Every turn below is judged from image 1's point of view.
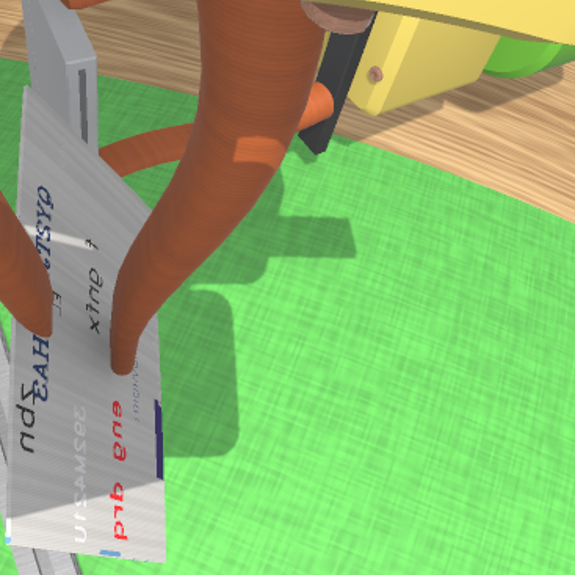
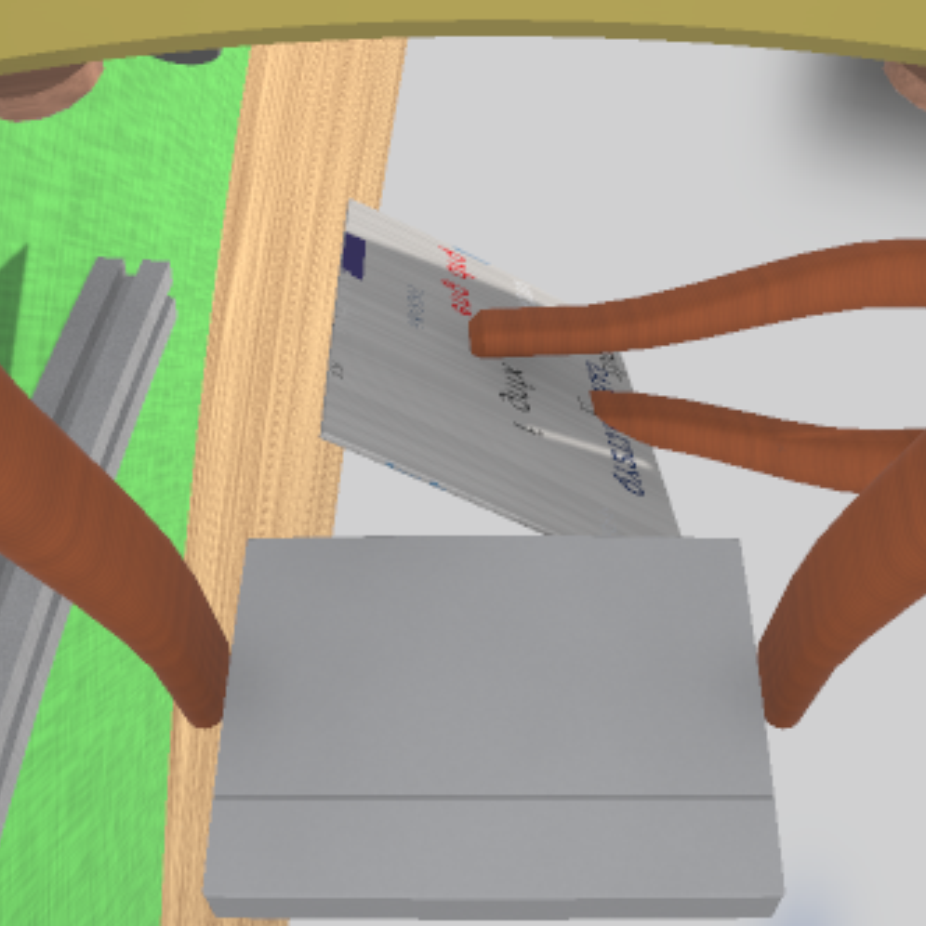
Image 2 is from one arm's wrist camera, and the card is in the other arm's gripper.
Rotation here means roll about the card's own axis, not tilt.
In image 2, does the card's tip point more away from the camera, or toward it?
Toward

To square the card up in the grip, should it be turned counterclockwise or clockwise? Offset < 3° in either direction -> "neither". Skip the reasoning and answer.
Clockwise
